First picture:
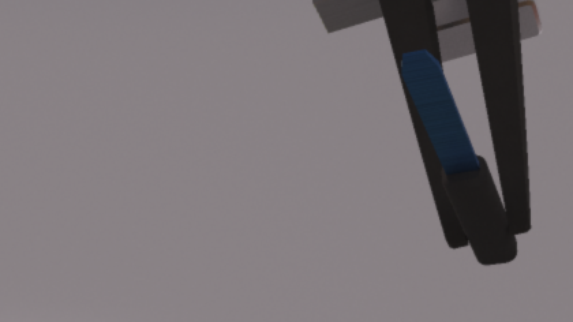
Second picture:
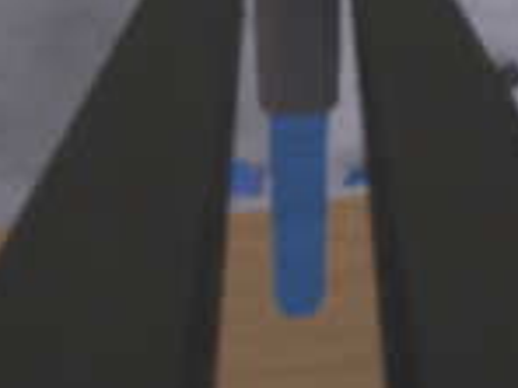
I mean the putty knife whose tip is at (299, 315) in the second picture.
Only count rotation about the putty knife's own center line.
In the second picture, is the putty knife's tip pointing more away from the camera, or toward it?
Away
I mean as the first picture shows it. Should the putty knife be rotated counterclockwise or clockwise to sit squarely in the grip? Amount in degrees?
6° counterclockwise
